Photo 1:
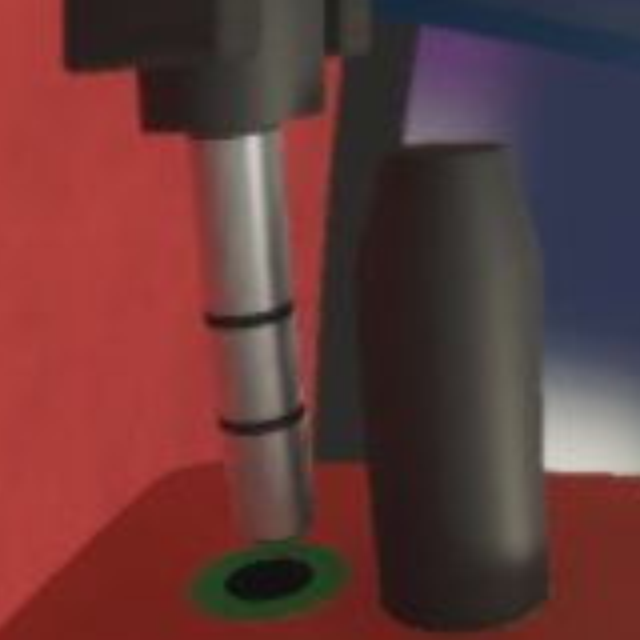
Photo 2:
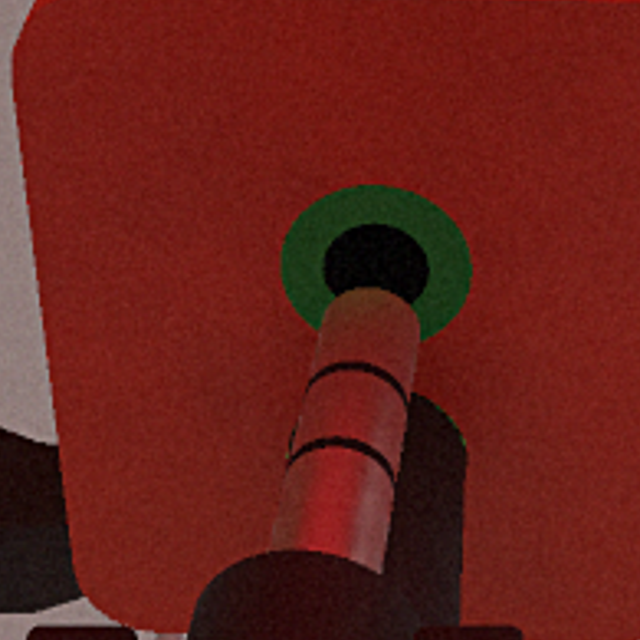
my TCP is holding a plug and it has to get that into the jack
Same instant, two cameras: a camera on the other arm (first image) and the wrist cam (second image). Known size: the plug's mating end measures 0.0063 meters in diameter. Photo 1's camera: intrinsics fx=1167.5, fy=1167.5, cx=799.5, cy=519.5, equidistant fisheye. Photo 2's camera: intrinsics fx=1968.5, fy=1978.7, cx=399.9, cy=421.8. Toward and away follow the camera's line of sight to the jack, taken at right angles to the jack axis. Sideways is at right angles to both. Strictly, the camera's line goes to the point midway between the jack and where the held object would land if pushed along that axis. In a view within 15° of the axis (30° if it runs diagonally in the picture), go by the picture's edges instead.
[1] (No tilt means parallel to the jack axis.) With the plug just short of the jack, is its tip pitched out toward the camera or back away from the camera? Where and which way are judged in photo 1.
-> Back away from the camera
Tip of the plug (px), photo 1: [278, 530]
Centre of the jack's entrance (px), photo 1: [268, 579]
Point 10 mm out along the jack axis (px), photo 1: [251, 455]
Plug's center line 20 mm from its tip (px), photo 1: [244, 265]
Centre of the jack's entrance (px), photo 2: [375, 269]
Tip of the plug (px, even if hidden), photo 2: [372, 321]
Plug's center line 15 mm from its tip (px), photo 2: [344, 464]
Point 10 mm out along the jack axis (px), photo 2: [366, 356]
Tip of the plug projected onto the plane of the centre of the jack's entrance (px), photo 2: [376, 287]
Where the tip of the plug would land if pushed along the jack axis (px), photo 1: [285, 580]
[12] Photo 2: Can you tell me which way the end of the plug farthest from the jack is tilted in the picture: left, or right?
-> Left
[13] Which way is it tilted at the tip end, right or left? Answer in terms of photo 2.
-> right
